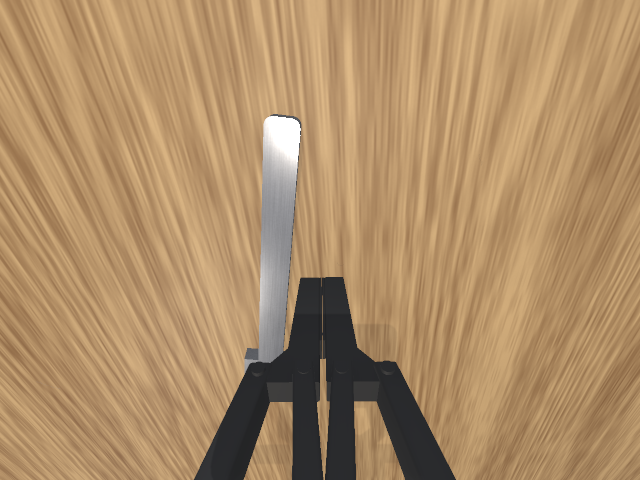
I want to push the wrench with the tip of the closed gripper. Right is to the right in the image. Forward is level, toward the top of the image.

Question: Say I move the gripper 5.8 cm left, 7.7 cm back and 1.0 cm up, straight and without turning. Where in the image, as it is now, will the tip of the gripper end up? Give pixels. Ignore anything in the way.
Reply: [224, 398]

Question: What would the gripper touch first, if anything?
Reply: The wrench

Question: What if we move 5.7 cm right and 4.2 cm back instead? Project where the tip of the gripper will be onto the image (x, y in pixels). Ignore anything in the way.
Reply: [420, 344]

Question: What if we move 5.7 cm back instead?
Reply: [321, 362]
